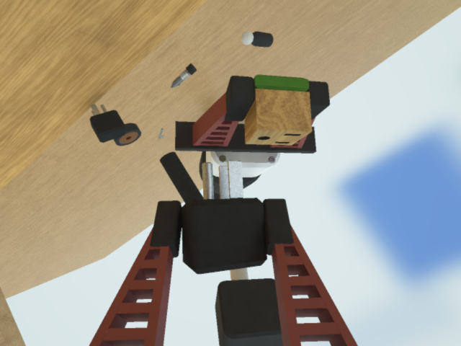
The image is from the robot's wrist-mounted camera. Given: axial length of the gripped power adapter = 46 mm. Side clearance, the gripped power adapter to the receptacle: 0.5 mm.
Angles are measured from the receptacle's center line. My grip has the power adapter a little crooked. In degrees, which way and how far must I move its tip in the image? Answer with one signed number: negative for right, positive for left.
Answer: -2°

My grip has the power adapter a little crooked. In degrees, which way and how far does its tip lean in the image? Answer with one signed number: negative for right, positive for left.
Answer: 2°

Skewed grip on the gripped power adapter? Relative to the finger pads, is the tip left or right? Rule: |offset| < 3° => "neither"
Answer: neither

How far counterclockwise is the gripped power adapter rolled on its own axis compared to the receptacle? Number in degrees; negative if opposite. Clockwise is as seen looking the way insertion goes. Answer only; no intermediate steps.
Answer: -11

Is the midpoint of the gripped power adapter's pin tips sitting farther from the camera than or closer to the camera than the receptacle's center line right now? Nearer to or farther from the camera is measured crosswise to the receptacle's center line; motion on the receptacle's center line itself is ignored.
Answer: Farther
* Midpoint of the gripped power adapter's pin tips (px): (219, 163)
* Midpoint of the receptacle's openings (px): (276, 138)
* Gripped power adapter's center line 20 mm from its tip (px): (221, 206)
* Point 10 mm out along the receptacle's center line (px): (277, 159)
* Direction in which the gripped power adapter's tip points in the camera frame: [-0.05, -0.99, 0.14]
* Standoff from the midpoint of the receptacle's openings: 10.2 mm
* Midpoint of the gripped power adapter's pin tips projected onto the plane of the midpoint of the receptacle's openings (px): (218, 142)
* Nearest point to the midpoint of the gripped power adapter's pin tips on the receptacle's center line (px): (277, 160)
